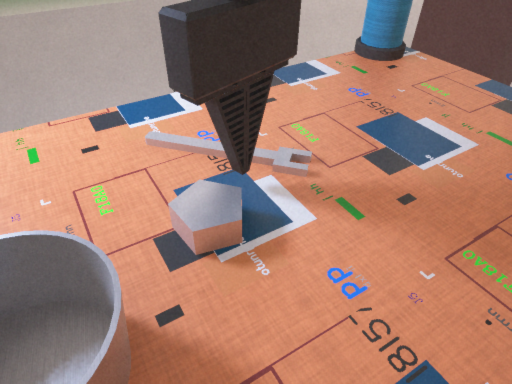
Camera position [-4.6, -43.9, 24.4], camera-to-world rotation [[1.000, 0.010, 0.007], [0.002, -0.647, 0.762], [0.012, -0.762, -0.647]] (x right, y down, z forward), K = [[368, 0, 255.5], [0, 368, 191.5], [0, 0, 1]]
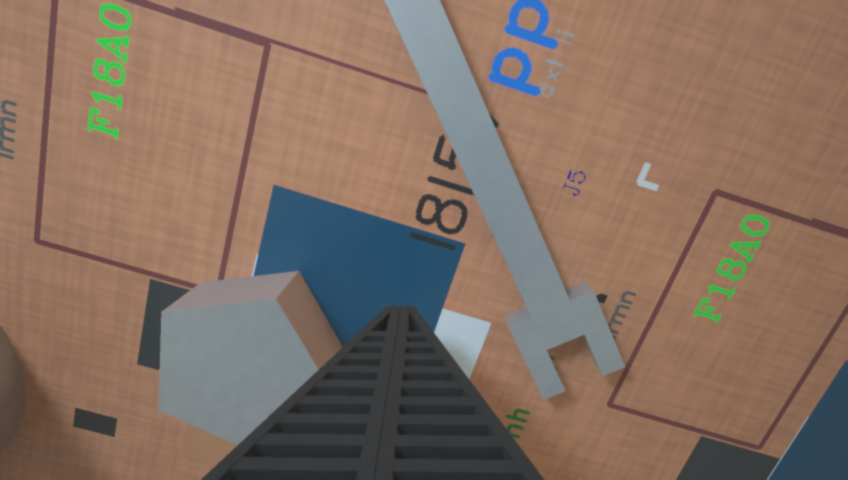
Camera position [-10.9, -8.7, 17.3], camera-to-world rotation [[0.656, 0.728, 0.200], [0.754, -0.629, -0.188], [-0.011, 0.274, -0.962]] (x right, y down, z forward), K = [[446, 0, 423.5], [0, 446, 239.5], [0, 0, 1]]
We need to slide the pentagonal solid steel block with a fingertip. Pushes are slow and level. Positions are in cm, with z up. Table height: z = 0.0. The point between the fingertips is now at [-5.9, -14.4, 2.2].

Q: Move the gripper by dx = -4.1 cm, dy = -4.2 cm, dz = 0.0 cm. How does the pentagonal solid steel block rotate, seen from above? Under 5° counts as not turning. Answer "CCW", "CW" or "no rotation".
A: CCW
